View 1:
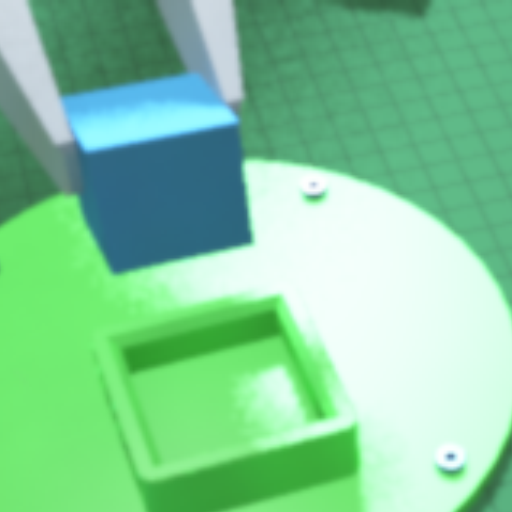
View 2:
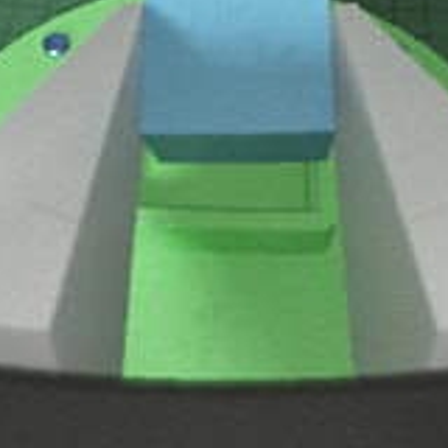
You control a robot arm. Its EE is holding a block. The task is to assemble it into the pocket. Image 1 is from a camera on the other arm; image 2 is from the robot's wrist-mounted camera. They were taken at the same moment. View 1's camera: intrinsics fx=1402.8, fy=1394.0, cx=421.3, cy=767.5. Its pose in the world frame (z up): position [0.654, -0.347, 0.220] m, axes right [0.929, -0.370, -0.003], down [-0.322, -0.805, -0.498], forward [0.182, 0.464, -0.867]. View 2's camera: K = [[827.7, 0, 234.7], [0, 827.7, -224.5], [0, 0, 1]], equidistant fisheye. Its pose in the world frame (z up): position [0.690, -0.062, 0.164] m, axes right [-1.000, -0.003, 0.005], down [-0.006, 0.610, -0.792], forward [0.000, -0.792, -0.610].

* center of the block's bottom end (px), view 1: (167, 232)
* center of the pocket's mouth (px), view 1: (220, 376)
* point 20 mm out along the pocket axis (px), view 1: (207, 296)
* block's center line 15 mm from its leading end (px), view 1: (151, 149)
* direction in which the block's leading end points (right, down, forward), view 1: [0.05, 0.70, 0.71]
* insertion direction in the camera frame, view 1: [0.00, 0.50, 0.87]
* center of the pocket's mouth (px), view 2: (221, 125)
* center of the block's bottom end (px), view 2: (242, 86)
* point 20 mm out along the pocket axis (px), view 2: (220, 72)
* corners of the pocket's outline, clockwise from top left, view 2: (144, 52), (305, 56), (309, 203), (127, 197)
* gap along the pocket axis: 29.3 mm
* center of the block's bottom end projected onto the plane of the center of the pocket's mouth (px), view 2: (240, 163)
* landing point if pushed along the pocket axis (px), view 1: (190, 353)

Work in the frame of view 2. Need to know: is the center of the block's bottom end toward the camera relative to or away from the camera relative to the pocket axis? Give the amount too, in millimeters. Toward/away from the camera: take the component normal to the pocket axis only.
8.4 mm toward

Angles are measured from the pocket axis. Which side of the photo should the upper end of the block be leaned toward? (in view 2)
The right.

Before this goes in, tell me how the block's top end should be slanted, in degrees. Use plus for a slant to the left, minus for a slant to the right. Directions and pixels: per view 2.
-3.1°

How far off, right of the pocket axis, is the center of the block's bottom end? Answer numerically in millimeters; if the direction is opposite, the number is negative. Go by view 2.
3.7

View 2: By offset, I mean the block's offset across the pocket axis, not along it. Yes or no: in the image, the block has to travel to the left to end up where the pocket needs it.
Yes

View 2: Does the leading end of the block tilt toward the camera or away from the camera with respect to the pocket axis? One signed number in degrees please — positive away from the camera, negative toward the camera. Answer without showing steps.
14.8

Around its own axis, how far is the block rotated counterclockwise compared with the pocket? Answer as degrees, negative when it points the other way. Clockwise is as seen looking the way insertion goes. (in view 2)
1.6

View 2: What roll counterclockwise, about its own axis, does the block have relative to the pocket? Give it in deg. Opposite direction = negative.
1.6
